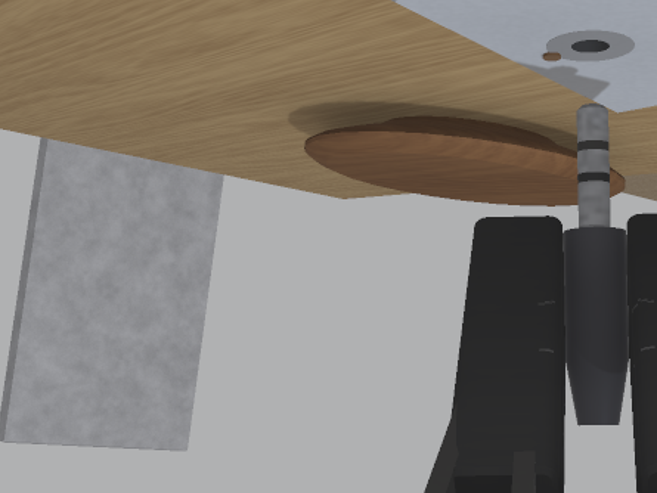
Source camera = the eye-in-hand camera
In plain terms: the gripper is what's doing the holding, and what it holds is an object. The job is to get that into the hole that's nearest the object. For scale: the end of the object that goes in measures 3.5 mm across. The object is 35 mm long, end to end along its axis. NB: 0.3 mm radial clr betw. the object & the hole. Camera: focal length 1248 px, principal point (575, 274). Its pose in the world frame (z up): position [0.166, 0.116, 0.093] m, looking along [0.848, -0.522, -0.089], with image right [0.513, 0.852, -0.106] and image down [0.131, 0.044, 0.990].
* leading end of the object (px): (592, 106)
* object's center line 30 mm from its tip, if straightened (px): (598, 377)

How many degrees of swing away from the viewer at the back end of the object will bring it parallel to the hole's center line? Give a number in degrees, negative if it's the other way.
-3

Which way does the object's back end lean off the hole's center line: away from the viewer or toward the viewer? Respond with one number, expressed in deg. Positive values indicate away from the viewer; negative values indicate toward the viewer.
3

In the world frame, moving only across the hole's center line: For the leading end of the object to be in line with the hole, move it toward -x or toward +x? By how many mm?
-x, 4.0 mm

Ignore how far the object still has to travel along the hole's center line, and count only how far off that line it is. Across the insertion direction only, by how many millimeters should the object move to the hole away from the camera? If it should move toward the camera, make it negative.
-4.6 mm

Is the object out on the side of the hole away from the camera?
Yes
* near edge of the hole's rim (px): (590, 39)
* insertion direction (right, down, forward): [-0.02, -0.99, 0.16]
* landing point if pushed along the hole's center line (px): (591, 60)
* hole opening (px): (590, 46)

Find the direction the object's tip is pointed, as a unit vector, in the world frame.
[-0.04, -0.12, -0.99]
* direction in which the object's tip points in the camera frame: [-0.02, -0.99, 0.11]

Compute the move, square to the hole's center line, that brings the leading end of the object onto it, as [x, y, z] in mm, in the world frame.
[-4.0, 2.2, -0.3]

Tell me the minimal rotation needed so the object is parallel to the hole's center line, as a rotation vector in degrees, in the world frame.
[-2, -2, 0]
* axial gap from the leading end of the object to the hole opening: 5.3 mm
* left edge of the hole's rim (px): (571, 46)
